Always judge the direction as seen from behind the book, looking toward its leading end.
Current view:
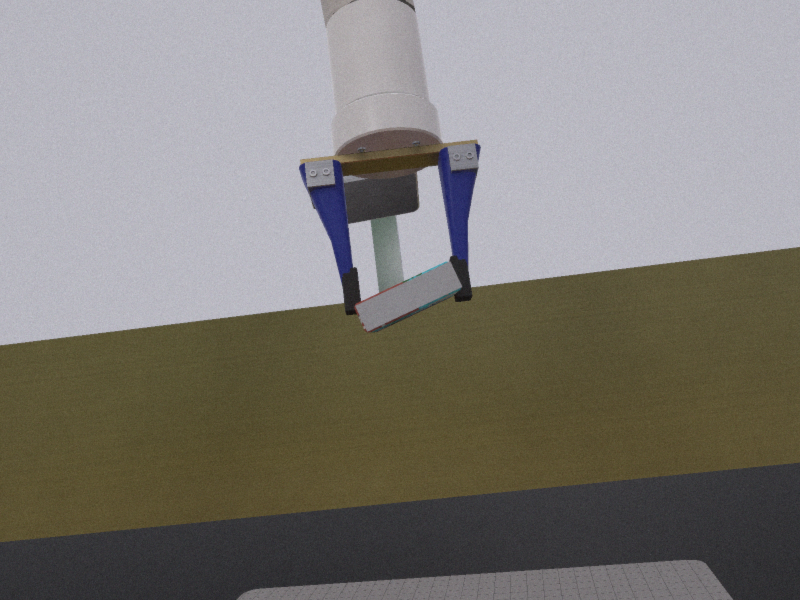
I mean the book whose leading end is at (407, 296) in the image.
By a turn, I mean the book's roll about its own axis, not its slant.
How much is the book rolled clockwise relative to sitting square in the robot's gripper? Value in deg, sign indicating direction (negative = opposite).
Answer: 18

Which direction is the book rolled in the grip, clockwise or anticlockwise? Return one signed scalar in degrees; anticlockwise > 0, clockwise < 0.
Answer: -18
